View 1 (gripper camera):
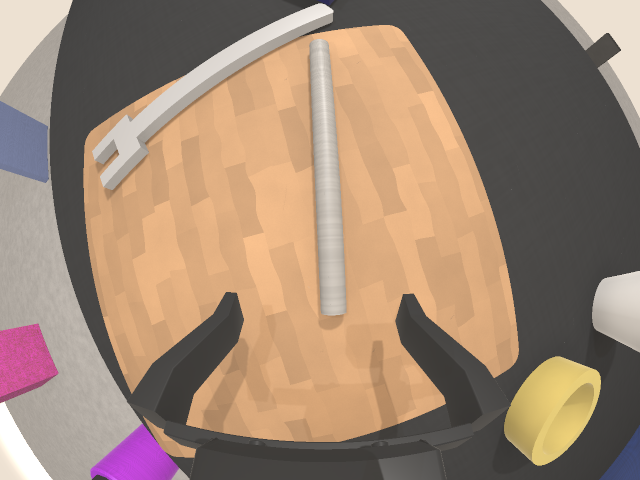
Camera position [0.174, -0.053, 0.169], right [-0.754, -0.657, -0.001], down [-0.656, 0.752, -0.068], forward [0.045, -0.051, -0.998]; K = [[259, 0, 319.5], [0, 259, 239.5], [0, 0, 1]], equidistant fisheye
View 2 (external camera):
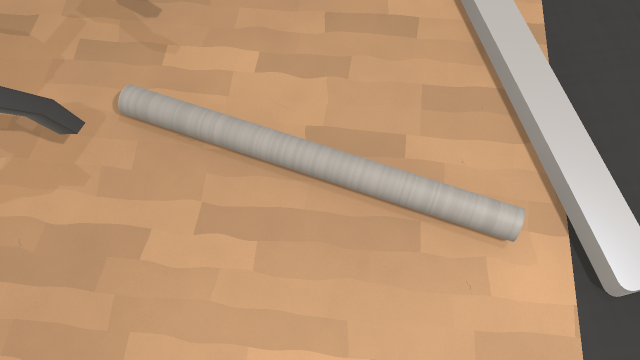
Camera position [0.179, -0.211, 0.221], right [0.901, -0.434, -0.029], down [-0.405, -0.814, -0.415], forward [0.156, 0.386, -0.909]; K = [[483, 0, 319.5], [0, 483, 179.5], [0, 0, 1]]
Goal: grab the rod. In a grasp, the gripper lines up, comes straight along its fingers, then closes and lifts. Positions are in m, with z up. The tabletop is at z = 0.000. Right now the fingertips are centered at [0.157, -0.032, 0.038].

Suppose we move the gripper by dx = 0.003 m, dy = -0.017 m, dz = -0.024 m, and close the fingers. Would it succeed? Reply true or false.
true

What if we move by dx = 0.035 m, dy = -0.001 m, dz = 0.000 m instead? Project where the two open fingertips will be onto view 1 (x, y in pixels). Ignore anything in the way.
[196, 260] and [350, 263]

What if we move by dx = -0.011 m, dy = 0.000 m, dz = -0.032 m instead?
[267, 309] and [396, 309]

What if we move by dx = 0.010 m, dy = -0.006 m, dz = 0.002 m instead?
[231, 285] and [393, 287]
